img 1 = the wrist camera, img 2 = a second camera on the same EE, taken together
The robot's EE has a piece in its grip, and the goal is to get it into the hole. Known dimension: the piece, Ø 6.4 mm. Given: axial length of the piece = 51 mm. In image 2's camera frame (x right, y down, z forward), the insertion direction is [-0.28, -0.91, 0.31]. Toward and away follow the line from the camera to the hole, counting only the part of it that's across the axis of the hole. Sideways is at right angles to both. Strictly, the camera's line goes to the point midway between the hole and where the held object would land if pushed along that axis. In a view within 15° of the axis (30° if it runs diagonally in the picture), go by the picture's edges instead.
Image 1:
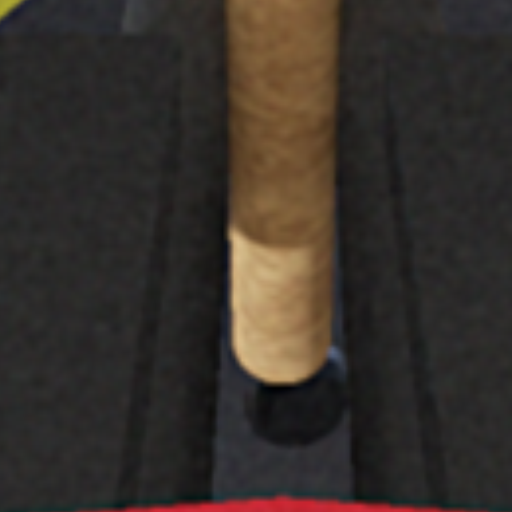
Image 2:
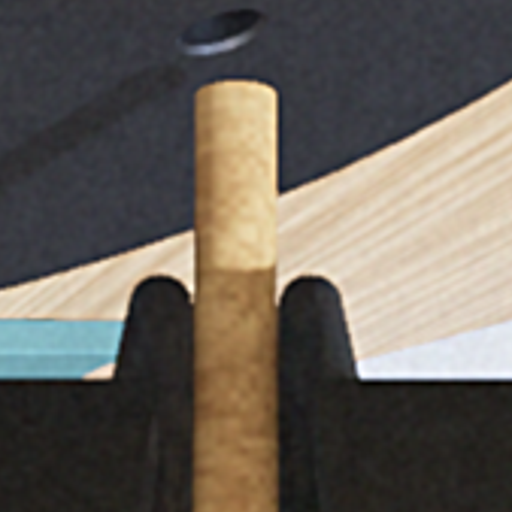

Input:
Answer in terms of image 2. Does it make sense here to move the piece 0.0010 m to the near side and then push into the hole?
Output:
Not yet. Swing the piece's rear end 16° right, pivoting on its tip. Then make that move, and slide it straight in.
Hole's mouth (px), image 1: x=299, y=393
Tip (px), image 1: x=282, y=338
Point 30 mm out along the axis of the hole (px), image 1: x=154, y=132
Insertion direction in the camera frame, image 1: [0.28, 0.71, 0.64]
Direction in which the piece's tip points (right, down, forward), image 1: [0.00, 0.75, 0.66]
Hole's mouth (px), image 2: x=221, y=32
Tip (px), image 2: x=235, y=96
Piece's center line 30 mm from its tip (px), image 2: x=235, y=477
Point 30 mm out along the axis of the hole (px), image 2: x=335, y=389
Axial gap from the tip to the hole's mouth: 0.0052 m
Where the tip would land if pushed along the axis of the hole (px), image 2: x=217, y=38
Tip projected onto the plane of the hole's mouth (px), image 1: x=304, y=378
